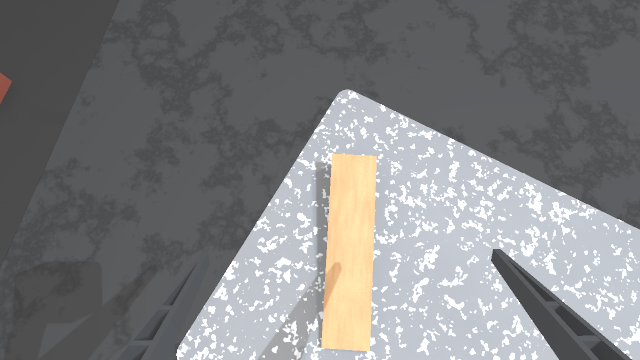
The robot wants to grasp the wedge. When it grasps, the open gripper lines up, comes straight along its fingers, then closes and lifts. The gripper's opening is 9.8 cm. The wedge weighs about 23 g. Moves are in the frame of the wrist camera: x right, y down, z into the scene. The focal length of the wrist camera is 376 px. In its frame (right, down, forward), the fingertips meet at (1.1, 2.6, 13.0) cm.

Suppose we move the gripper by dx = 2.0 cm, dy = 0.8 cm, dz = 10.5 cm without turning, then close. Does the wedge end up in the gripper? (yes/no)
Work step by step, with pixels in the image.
Open fingertips: (290, 235) and (447, 234)
Their height above the table: 0.6 cm
Way in: clear.
The fingers overlap it by 1.0 cm from their tips.
Width at the pads: 2.8 cm
Once gripped, the pads press on it head-on.
Weight: about 23 g
Center of mass: (350, 226)
The pads can hold that.
Answer: yes
